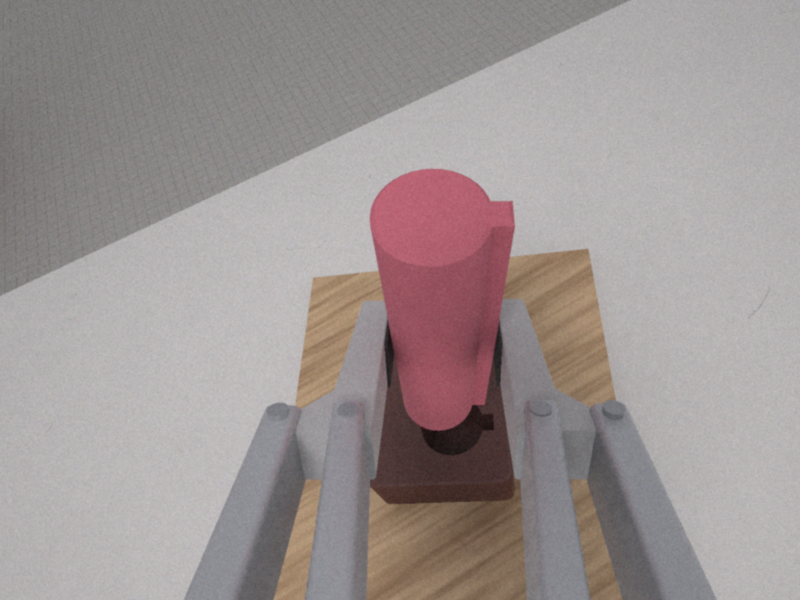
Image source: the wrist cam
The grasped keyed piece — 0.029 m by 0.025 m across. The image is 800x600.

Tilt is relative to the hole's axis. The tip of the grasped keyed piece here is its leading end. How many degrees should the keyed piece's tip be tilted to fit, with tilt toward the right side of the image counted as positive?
7°
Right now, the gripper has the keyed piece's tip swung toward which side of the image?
Left
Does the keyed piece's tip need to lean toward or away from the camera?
It needs to lean toward the camera.
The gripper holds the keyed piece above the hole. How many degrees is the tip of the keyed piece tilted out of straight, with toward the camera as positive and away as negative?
-5°
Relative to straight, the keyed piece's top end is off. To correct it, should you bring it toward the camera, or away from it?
away
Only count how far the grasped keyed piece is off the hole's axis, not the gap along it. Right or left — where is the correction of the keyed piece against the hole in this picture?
Right
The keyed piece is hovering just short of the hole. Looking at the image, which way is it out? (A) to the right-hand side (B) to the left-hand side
B
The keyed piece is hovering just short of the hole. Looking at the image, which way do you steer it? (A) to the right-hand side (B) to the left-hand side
A
